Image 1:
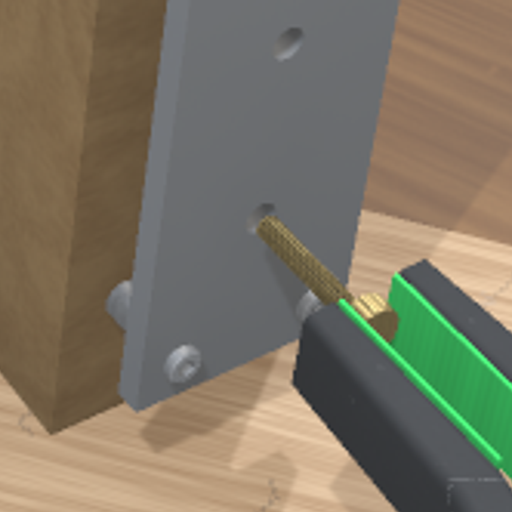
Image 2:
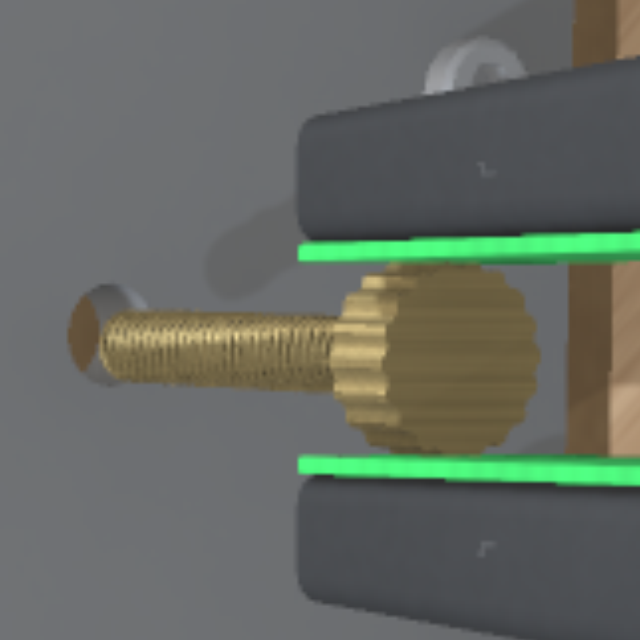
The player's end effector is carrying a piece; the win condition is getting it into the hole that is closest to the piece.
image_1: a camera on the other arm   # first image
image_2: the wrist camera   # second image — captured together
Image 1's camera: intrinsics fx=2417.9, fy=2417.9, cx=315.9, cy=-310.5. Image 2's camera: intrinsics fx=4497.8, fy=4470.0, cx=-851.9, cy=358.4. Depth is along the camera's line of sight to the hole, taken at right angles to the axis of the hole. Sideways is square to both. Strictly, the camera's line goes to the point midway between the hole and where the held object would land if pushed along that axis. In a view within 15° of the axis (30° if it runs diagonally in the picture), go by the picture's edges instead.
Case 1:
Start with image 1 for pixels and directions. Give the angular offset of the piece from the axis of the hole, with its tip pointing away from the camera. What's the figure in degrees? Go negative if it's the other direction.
0.1
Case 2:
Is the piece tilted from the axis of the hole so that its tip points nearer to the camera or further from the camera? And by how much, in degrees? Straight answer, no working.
further, 0.1°
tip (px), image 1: [266, 225]
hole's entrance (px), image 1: [260, 218]
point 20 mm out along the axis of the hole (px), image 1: [368, 329]
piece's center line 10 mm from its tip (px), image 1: [318, 279]
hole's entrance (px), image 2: [111, 334]
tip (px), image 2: [127, 345]
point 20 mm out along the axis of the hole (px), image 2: [442, 346]
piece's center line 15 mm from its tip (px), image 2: [372, 356]
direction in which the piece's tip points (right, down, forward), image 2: [-0.40, -0.03, 0.91]
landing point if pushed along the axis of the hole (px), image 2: [104, 344]
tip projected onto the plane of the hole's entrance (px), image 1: [258, 217]
